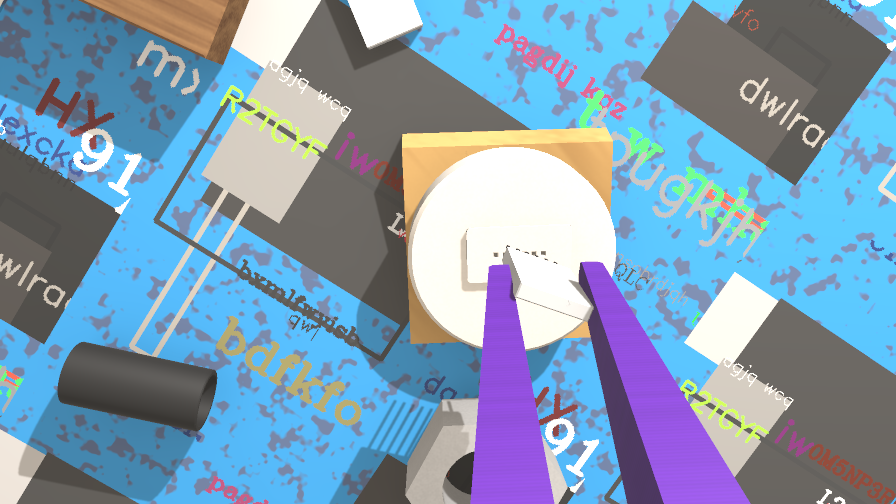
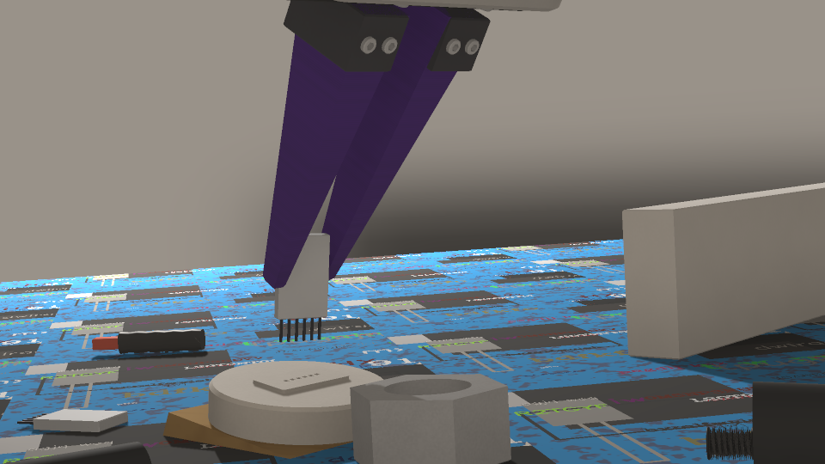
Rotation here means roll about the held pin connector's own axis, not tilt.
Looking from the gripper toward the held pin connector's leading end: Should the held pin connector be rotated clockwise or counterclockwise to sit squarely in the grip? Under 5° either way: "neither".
Counterclockwise
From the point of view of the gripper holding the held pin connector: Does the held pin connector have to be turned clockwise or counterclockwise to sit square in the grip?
Counterclockwise
